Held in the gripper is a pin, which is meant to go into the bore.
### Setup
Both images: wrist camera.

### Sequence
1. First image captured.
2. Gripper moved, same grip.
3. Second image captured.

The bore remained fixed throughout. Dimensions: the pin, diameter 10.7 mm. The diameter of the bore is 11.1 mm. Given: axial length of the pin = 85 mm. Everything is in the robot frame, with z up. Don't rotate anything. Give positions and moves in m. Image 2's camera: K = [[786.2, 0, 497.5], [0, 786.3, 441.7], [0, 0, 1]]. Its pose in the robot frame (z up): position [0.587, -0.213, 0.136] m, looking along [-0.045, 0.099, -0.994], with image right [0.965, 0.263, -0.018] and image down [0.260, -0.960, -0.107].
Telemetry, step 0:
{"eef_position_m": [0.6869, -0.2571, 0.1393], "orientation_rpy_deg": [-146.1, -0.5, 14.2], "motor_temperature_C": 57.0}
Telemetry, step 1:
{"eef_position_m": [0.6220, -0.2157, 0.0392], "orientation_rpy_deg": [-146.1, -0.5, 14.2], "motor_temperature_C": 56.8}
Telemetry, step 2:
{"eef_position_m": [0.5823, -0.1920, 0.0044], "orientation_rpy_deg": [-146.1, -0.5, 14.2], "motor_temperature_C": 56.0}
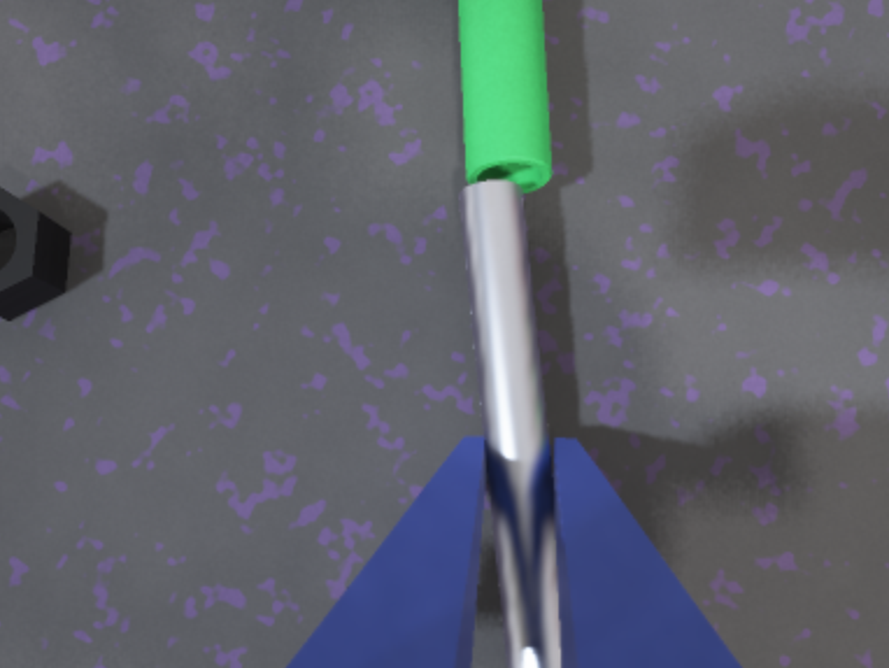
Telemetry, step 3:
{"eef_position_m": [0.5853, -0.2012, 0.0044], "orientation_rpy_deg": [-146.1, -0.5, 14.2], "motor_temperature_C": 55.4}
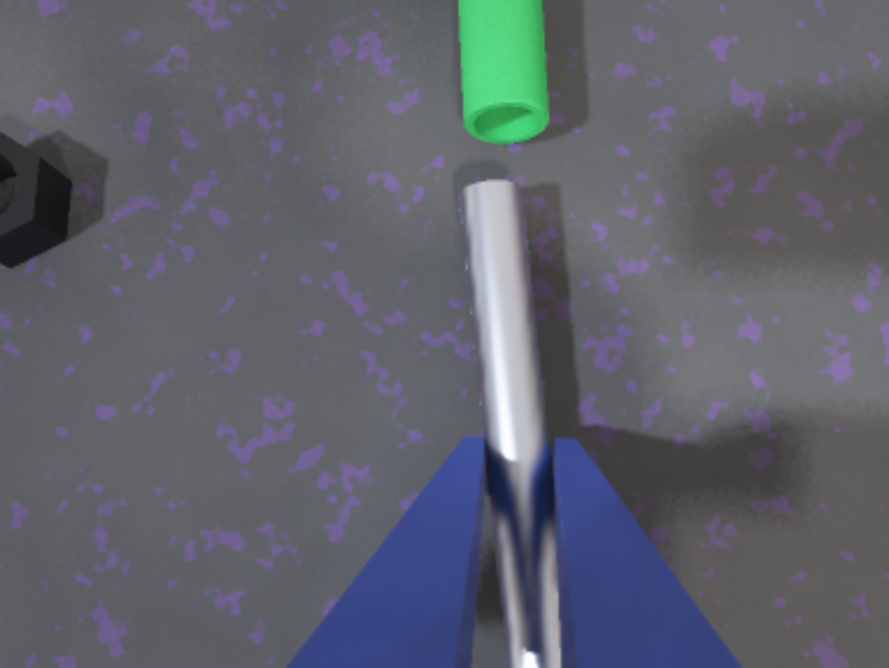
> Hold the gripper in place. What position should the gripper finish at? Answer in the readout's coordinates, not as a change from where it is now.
[0.5853, -0.2012, 0.0044]

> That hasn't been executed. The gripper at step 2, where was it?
[0.5823, -0.1920, 0.0044]
